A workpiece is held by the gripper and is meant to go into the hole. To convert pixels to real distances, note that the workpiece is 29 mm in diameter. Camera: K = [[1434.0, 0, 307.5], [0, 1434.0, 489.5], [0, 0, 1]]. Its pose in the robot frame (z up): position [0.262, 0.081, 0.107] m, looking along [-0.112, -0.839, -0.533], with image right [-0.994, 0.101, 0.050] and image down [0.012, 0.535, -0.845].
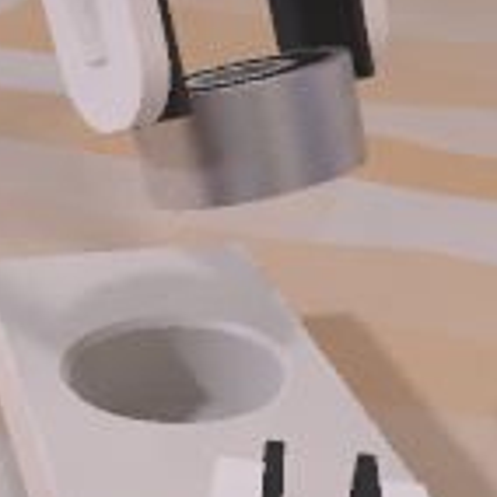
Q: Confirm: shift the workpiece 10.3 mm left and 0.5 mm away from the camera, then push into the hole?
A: No. Swing the workpiece's upper end 14° right and 10° towards the camera, pivoting on its leading end. Then make that move, and guide it straight in.
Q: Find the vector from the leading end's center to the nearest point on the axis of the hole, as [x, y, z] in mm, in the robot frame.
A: [10.2, -1.1, 0.0]
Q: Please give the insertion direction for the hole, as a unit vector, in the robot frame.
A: [0.00, 0.00, -1.00]
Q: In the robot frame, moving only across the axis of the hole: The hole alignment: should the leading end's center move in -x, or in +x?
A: +x
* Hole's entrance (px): (177, 365)
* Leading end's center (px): (258, 178)
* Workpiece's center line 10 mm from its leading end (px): (241, 100)
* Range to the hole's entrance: 20.0 cm
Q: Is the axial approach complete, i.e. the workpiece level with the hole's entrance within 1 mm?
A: No
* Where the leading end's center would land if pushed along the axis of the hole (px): (252, 369)
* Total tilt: 17°
